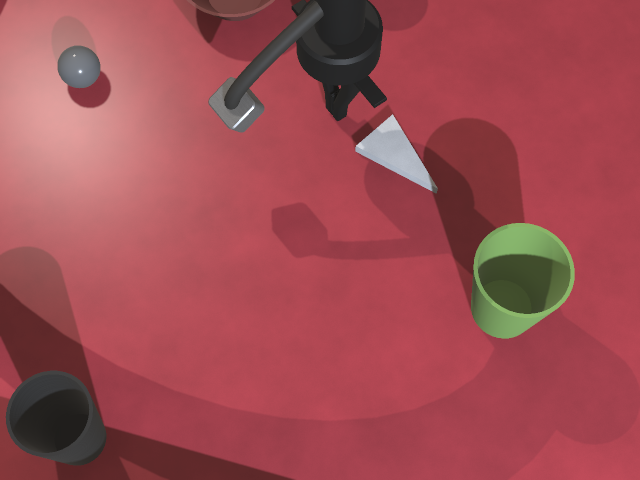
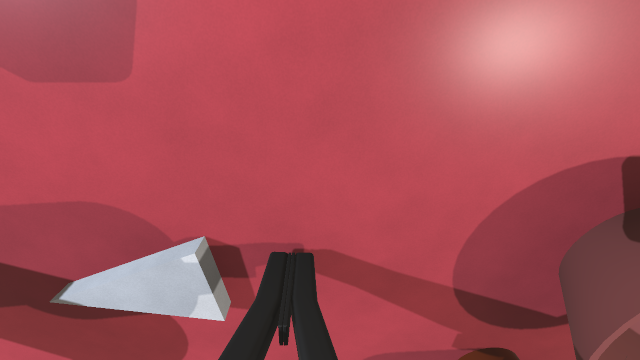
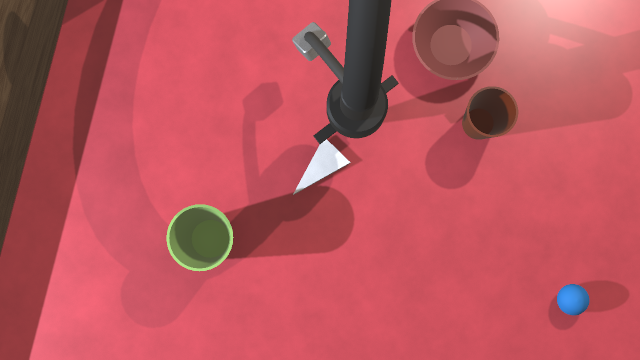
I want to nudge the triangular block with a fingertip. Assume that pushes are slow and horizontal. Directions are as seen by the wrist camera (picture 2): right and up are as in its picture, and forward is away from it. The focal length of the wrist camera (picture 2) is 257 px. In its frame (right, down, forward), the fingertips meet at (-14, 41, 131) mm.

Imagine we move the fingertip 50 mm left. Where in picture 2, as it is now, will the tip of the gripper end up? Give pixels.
(193, 261)

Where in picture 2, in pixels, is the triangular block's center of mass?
(162, 284)

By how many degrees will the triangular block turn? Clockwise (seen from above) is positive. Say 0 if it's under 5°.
-13

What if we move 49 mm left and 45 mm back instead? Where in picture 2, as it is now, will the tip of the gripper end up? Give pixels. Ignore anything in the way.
(129, 304)

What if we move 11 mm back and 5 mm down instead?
(289, 280)
